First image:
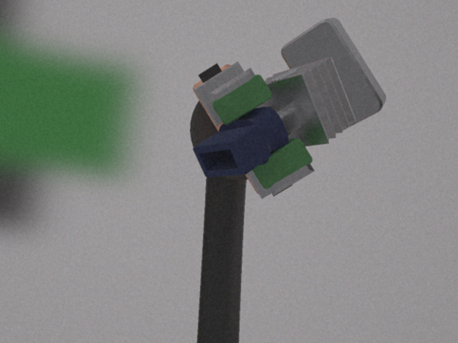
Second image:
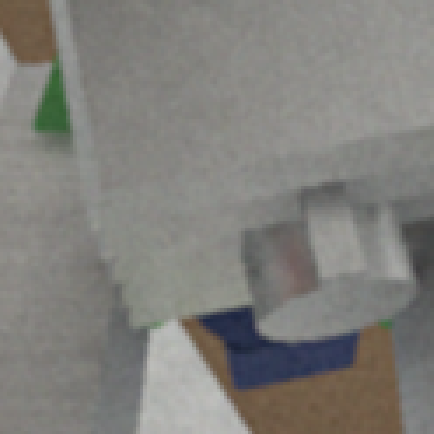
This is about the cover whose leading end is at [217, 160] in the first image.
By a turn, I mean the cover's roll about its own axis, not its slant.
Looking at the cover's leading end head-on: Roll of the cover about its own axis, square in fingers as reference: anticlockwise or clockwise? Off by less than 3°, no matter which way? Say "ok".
clockwise
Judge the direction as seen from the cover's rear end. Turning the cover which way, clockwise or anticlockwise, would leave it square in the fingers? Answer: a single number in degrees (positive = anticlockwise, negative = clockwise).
-13
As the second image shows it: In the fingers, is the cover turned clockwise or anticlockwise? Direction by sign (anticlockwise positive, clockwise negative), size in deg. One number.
13
